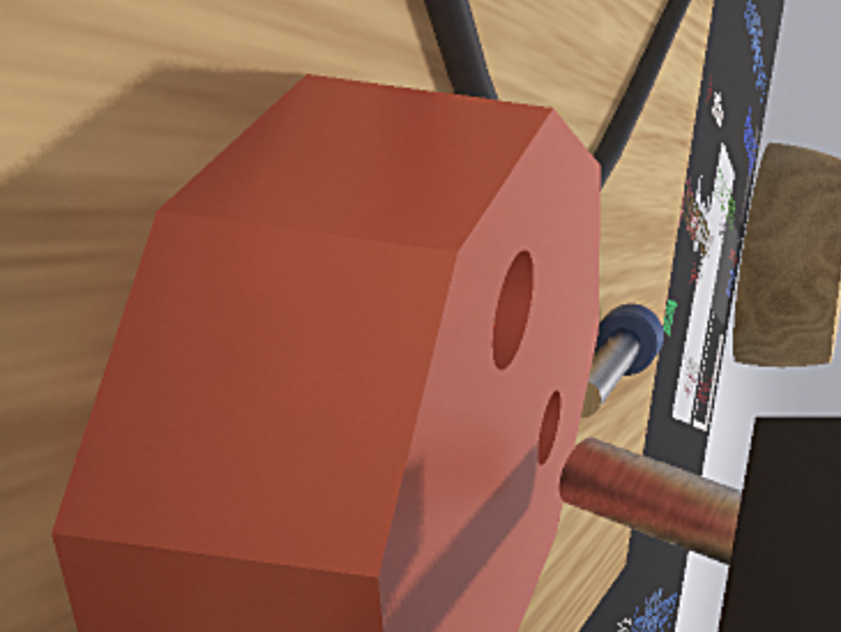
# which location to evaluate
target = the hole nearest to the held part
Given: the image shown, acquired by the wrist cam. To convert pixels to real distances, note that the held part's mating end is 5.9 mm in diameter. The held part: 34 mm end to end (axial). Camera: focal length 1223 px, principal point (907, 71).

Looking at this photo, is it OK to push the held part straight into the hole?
Not yet. Swing the held part's rear end 10 degrees toward the top of the picture and 20 degrees away from the viewer, pivoting on its tip. Shift the held part 3.3 mm toward the top of the picture. Then guide it straight in.
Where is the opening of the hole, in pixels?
(549, 427)
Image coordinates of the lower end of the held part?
(580, 470)
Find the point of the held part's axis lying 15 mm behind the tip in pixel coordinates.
(723, 523)
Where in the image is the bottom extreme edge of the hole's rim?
(541, 465)
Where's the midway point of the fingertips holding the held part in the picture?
(818, 528)
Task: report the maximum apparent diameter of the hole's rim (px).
77 px
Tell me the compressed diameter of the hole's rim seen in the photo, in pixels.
17 px
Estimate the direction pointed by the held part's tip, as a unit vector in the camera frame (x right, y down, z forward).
[-0.91, -0.18, 0.36]
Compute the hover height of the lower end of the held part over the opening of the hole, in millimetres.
3.5 mm
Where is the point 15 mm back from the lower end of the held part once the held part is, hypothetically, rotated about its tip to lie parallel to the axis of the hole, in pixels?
(746, 493)
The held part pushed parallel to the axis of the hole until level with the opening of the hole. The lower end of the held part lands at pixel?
(542, 465)
